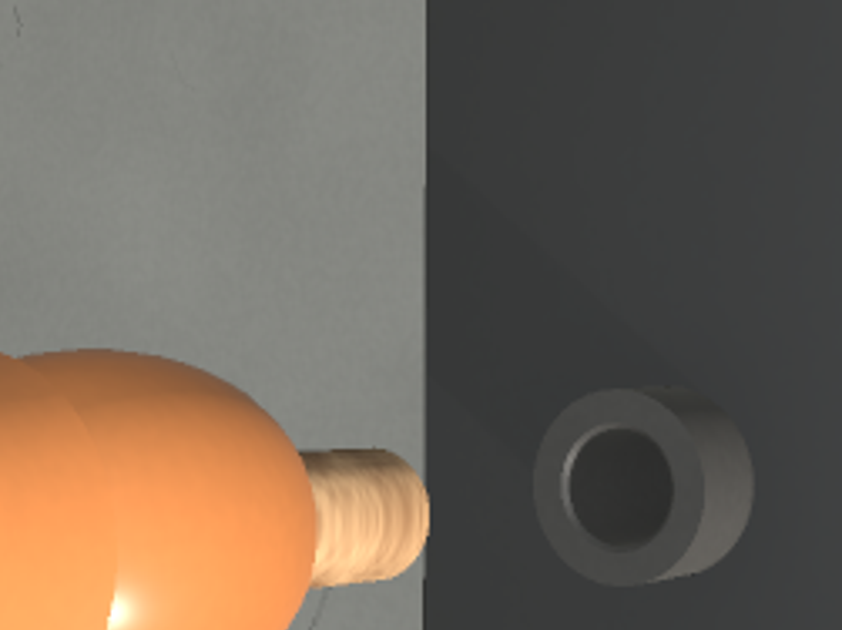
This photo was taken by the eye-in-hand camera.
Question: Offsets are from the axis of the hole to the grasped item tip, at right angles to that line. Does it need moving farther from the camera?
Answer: No.

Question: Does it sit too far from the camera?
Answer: Yes.
